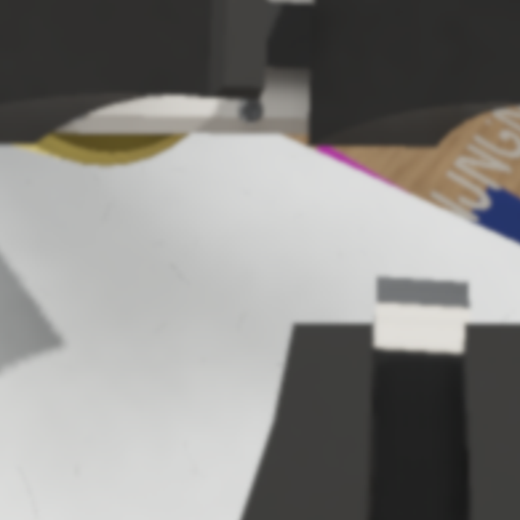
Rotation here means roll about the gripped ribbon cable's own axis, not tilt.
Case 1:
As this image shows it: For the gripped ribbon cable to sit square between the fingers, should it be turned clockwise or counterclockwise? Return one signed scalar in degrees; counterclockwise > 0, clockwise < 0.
5
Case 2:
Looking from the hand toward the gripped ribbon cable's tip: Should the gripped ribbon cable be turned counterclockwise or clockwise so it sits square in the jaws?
Counterclockwise
